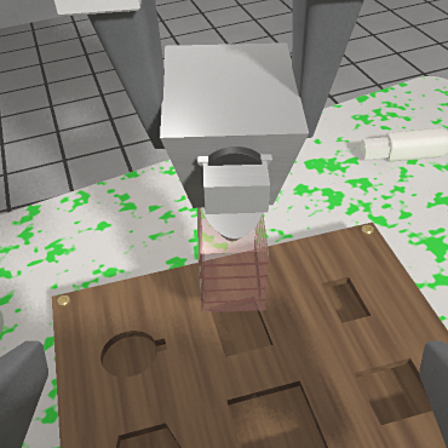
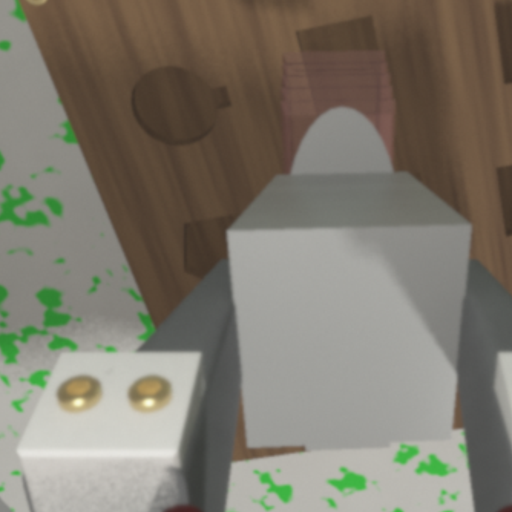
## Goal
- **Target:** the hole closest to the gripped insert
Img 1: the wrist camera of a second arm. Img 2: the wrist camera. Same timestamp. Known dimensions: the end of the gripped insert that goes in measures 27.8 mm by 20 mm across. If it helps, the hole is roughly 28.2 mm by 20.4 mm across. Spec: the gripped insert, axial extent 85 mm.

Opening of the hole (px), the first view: (240, 325)
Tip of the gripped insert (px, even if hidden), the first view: (230, 290)
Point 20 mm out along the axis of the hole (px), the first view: (237, 294)
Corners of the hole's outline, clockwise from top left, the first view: (209, 307), (253, 296), (273, 344), (225, 357)
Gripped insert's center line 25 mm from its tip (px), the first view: (230, 244)
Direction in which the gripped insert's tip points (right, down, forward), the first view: [0.00, 0.62, 0.79]
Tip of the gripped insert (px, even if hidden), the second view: (332, 110)
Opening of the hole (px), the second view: (344, 73)
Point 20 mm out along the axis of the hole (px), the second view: (343, 102)
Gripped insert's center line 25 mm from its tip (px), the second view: (336, 161)
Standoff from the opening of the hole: 23.4 mm
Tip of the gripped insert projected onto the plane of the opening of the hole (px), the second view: (335, 75)
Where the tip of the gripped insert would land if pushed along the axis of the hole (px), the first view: (234, 327)
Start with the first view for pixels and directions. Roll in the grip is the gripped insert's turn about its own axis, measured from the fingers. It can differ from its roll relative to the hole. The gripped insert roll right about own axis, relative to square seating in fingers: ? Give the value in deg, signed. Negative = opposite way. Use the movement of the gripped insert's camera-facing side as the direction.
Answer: 0
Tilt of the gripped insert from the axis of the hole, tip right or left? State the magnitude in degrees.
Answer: 3° left
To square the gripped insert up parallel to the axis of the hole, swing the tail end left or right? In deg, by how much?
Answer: 3° left
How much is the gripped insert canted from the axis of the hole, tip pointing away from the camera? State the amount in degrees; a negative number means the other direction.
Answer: 3
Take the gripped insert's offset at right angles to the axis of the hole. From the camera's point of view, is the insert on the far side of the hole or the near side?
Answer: The near side
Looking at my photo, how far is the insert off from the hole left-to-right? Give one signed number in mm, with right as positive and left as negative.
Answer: -2.6 mm
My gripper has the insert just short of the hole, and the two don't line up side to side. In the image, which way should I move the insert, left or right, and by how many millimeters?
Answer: Right, 2.6 mm
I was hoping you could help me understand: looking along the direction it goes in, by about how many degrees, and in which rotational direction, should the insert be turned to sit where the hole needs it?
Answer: 12° counterclockwise
